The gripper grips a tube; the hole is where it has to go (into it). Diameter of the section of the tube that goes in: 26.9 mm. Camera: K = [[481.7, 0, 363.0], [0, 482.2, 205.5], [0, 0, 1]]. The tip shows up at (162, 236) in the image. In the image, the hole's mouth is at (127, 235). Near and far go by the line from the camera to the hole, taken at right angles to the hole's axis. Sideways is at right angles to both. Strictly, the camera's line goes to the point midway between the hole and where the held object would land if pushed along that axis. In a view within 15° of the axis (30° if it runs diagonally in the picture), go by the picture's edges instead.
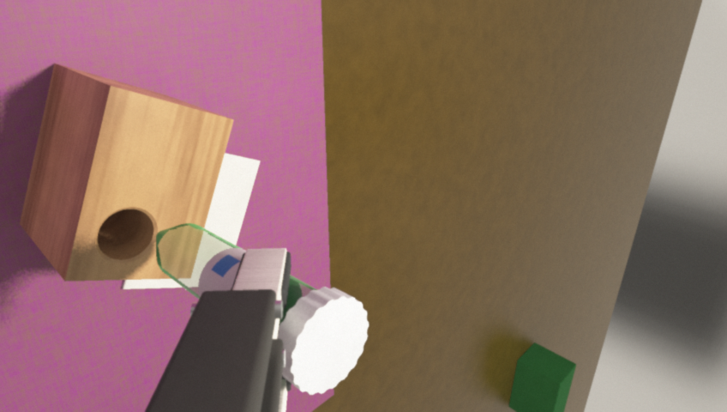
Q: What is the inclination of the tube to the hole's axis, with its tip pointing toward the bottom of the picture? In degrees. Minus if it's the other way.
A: +2
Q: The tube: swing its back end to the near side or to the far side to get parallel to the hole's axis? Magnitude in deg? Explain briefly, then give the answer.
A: Tip at (162, 236)
50 mm back along its center line: (212, 268)
If it were straight, that would be at (213, 276)
The difference has a component of 6.5 px to the near side
At about 1.77 px/mm, that's 6.5 / 1.77 = 3.7 mm
Its back end leans asin(3.7 / 50) = 4° that way, so its tip points to the far side
Answer: Far side, 4°
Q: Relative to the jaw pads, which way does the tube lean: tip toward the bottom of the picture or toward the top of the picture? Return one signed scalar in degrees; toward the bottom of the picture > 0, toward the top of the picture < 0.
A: +3
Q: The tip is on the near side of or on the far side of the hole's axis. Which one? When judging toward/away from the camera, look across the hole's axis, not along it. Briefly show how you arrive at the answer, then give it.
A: Tip at (162, 236), hole at (127, 235)
Gap along the axis ≈ 12.6 mm
Pushed straight in, it lands at (151, 228)
Its miss has a component of 11.6 px to the far side
Scale that way ≈ 1.75 px/mm
Offset = 11.6 / 1.75 = 6.6 mm
Answer: Far side
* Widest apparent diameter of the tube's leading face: 14 px
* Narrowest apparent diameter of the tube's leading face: 12 px
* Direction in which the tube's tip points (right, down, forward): [-0.71, -0.23, 0.67]
